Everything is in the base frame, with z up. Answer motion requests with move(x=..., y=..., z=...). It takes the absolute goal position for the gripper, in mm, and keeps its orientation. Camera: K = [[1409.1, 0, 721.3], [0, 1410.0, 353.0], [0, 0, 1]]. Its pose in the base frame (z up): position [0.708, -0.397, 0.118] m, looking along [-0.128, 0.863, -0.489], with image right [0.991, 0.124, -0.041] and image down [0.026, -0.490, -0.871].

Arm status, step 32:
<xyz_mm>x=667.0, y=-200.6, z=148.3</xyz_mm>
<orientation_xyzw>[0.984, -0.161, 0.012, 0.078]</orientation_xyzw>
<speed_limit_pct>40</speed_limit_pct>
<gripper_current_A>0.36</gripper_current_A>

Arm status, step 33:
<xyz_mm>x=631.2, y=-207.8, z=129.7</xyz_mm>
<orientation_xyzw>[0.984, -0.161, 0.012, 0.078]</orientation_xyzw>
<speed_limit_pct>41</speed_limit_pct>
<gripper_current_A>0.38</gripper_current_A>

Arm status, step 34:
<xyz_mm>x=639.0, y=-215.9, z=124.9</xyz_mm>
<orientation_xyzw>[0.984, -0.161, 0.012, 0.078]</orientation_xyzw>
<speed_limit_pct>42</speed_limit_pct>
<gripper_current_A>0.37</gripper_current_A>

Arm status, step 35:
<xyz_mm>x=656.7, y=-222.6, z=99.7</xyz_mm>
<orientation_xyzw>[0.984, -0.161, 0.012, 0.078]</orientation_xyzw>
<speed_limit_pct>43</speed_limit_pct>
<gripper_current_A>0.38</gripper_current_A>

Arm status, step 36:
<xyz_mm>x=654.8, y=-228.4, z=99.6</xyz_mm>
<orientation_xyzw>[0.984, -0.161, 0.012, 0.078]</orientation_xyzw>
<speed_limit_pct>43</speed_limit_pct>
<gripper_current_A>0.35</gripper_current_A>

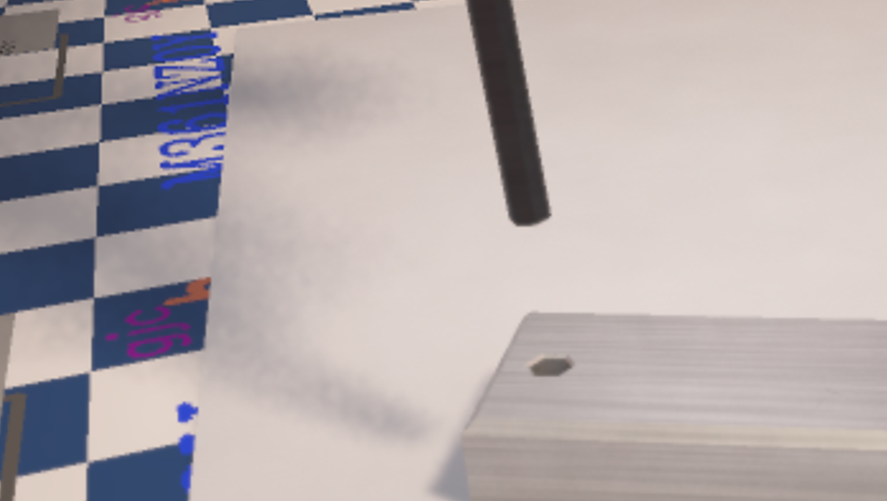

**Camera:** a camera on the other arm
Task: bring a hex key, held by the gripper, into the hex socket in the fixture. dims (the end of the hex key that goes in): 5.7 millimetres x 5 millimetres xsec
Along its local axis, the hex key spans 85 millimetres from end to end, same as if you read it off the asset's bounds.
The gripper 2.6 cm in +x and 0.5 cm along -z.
move(x=680.8, y=-228.4, z=94.6)
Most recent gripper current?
0.35 A
